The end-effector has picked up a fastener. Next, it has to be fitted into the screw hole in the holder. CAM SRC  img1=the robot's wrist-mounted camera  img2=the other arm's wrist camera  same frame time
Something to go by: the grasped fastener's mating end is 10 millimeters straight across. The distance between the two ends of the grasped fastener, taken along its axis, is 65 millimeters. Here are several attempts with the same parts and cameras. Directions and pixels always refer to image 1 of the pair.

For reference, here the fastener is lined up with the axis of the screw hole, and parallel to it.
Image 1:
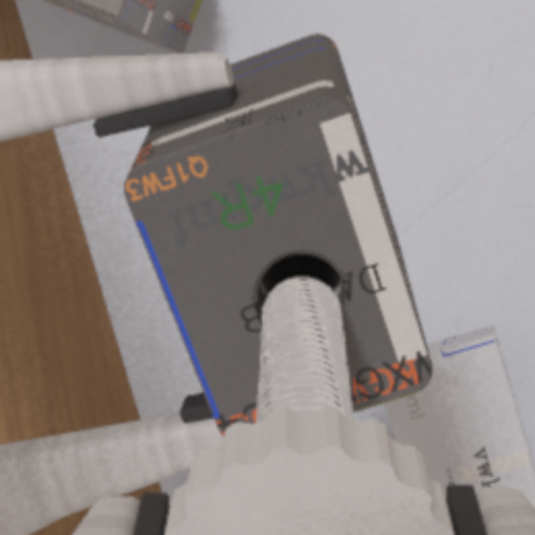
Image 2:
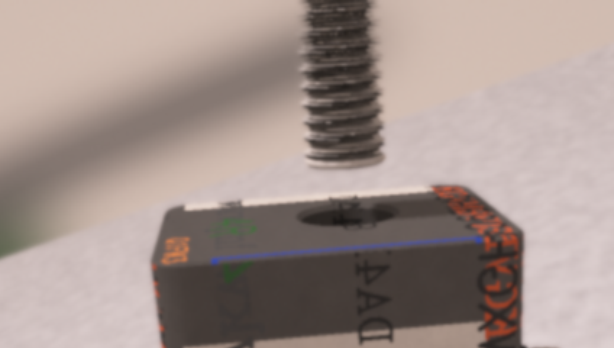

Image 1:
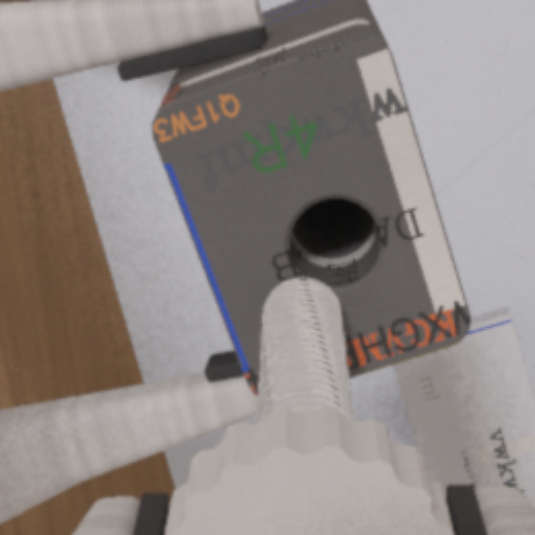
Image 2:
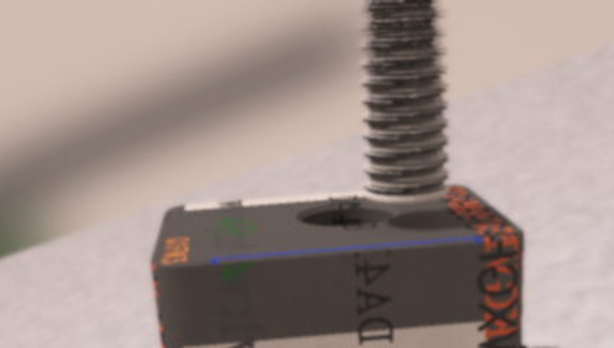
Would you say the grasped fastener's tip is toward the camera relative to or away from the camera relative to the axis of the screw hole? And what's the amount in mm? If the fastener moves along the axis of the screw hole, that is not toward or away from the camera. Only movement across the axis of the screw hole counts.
7.6 mm away
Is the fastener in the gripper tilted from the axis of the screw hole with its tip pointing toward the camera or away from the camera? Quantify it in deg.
0°
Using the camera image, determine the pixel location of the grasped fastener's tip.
(301, 313)
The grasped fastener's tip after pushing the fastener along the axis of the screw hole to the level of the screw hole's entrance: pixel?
(301, 306)
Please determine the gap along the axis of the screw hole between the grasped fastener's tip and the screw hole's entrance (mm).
3.0

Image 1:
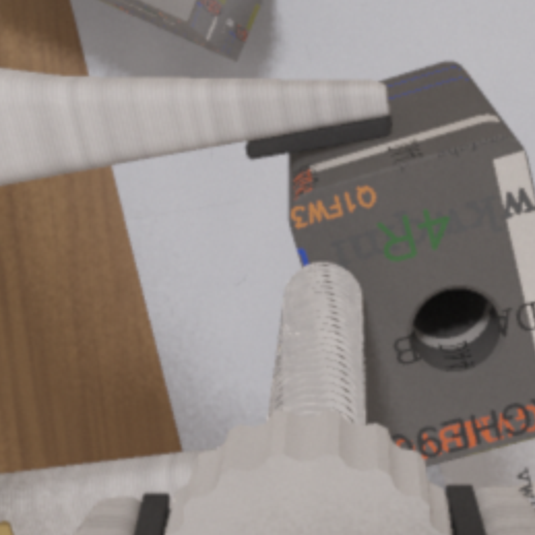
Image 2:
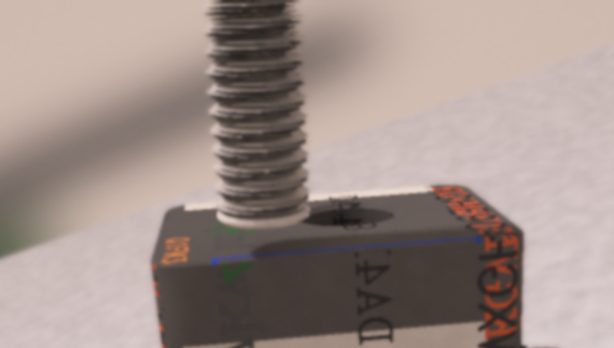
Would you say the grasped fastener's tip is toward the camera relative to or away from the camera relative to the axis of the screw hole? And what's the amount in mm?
9.6 mm toward
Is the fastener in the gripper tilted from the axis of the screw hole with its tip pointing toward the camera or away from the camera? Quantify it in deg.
2° toward
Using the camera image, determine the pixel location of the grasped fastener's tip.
(322, 298)
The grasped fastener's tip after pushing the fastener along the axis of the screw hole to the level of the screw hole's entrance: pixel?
(321, 289)
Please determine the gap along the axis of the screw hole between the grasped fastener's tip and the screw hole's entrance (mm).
3.8

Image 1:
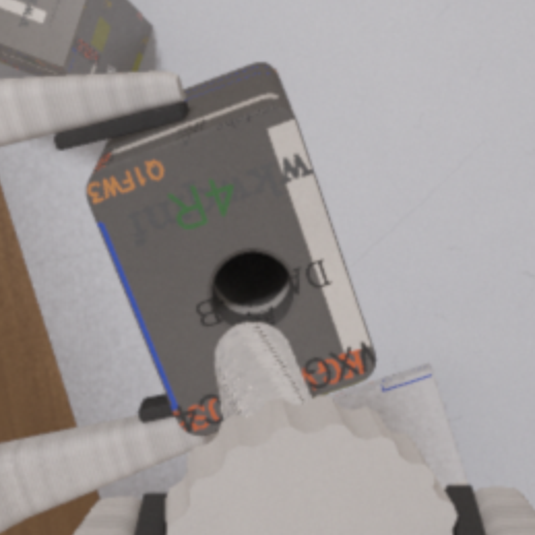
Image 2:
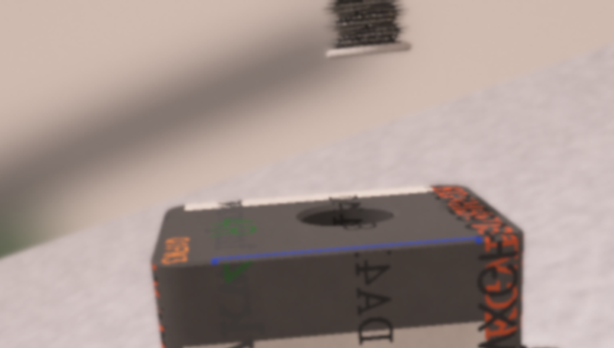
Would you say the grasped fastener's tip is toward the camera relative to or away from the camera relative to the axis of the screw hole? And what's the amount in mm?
3.4 mm away
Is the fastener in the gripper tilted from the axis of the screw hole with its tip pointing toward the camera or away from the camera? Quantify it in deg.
3° away
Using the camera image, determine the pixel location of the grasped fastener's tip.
(252, 358)
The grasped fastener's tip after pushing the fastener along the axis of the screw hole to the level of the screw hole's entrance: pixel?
(249, 317)
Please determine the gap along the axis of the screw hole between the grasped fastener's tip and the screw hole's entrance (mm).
18.3

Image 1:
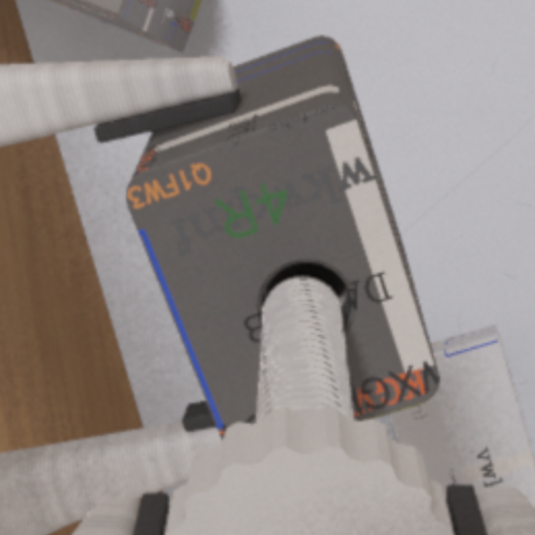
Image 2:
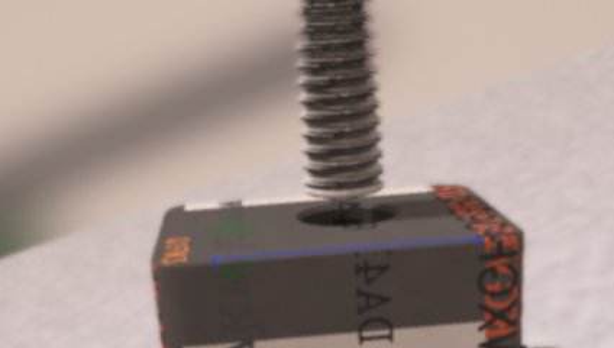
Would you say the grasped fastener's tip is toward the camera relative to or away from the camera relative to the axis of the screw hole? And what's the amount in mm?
0.2 mm toward
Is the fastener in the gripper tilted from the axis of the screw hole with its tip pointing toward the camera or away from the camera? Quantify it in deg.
0°
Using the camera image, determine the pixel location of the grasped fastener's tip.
(301, 313)
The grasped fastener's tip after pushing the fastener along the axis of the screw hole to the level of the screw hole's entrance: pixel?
(301, 306)
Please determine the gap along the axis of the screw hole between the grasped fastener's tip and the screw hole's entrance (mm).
3.0

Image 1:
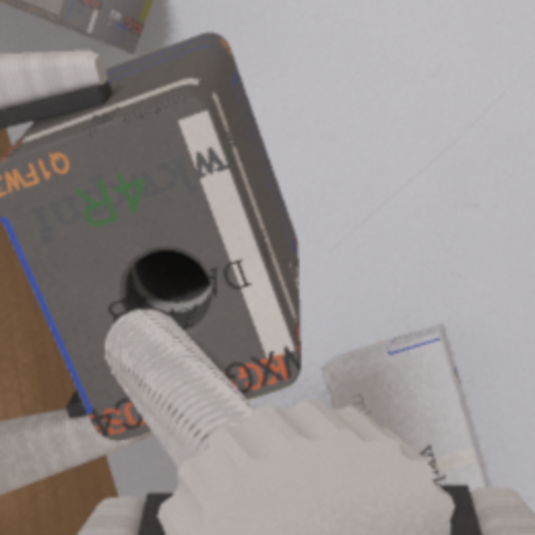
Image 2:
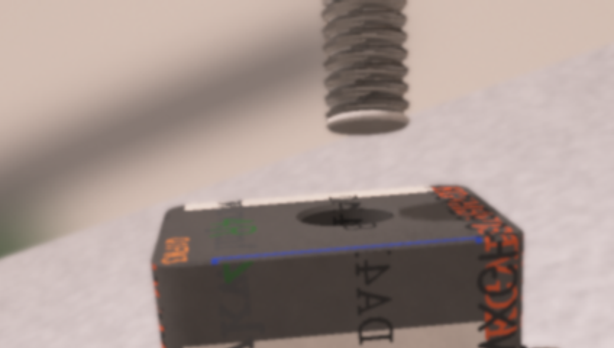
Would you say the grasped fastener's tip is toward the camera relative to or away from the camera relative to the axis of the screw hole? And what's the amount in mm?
3.9 mm away
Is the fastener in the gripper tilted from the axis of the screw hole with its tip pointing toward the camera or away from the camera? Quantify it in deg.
9° away
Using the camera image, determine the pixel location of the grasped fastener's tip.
(142, 346)
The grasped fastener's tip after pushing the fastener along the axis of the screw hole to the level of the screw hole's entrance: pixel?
(150, 318)
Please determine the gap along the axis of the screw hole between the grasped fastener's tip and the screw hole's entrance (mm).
10.5
